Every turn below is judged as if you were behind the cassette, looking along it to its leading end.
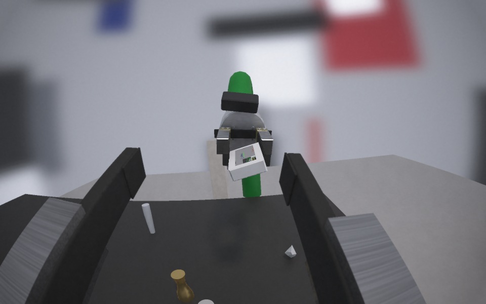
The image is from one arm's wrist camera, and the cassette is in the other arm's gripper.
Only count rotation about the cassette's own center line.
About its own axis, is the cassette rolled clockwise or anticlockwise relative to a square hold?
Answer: Clockwise
